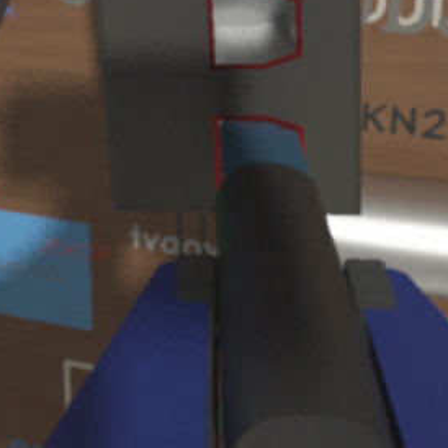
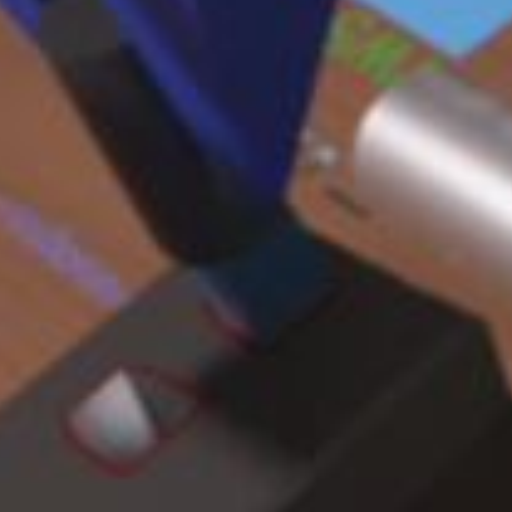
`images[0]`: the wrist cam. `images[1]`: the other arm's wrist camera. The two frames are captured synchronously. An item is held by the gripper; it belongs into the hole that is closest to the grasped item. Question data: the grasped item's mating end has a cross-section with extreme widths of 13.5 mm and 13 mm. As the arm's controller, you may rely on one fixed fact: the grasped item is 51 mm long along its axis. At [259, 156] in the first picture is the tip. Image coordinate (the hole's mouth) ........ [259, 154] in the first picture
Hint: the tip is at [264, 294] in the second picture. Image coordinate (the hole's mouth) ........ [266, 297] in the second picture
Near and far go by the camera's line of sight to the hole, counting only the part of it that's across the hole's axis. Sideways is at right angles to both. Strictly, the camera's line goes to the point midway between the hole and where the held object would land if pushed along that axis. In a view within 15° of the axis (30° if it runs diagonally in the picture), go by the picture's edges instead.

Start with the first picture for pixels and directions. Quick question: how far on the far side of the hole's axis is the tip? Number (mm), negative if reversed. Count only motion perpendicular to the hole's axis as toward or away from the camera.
-0.1
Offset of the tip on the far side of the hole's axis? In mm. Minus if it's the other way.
-0.1
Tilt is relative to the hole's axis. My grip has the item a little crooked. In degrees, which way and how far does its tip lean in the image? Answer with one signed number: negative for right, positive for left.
2°
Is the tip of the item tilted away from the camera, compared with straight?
Yes
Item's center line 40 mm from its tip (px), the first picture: [294, 379]
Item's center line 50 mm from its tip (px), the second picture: [107, 12]
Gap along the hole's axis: 0.6 mm
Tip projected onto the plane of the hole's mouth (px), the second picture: [266, 298]
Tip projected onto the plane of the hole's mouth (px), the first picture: [258, 154]
